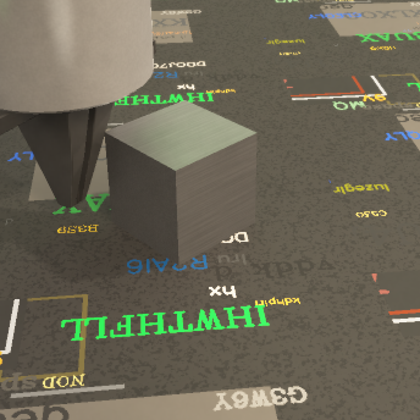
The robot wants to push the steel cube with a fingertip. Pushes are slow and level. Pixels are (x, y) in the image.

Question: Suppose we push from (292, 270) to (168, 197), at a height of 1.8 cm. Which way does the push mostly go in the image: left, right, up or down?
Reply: left

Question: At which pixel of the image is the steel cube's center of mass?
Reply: (182, 178)

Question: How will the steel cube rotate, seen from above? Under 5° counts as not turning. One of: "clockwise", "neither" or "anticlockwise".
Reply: clockwise
